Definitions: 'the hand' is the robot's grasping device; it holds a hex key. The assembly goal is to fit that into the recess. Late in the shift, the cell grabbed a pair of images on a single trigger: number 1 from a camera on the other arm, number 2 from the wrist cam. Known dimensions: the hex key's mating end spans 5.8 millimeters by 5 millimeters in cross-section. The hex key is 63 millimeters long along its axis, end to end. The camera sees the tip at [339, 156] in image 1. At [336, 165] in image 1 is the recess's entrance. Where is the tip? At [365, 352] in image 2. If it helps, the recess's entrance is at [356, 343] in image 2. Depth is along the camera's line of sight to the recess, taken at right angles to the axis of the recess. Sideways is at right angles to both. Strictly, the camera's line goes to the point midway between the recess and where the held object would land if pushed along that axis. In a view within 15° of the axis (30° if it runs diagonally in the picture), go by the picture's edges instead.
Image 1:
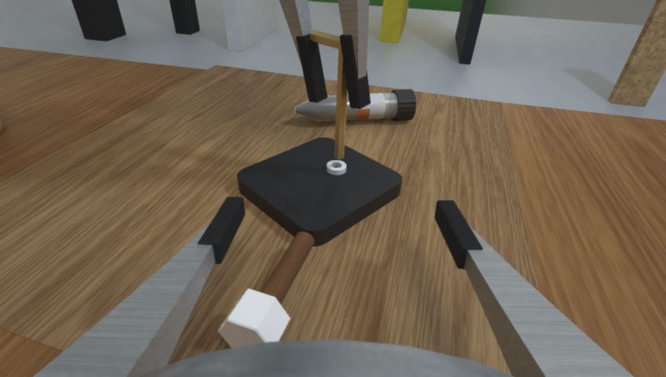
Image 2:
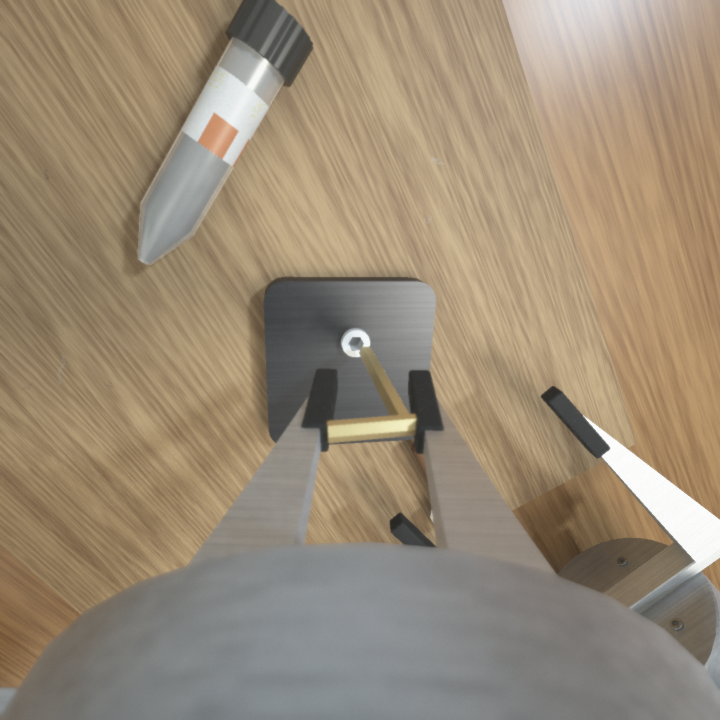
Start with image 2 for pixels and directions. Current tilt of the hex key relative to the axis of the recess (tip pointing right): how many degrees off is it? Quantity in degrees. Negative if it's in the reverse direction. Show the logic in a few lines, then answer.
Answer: Tip at [365, 352]
50 mm back along its center line: [396, 408]
If it were straight, that would be at [396, 408]
The difference has a component of 0.0 px left
At about 3.46 px/mm, that's 0.0 / 3.46 = 0.0 mm
Its back end leans asin(0.0 / 50) = 0° that way
So: 0
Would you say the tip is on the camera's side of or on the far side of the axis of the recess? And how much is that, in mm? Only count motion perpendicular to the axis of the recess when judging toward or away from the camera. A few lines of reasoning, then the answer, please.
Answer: Image 2: tip at [365, 352], recess at [356, 343]
Image 1: tip at [339, 156], recess at [336, 165]
Let g be the gap along the axis, d the offset away from image 2's camera, and s the offset to the right in image 2
s ≈ 1.9 mm
In image 2 it looks 4.6 mm out along the axis: 0.35 g + 0.94 d - 0.01 s = 4.6
In image 1 it looks 4.6 mm out along the axis: 0.85 g - 0.51 d - 0.15 s = 4.6
Solving: g = 7.1 mm, d = 2.3 mm
So: far side, 2.3 mm
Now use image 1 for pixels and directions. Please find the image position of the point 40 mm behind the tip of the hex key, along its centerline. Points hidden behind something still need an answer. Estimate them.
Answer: [342, 86]
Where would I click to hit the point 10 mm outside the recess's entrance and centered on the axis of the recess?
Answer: [337, 149]
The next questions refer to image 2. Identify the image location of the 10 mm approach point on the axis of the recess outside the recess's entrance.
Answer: [360, 352]
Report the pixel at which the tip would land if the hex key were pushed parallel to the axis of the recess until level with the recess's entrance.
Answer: [362, 346]
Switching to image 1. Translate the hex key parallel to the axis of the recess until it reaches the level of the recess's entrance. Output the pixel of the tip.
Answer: [338, 167]
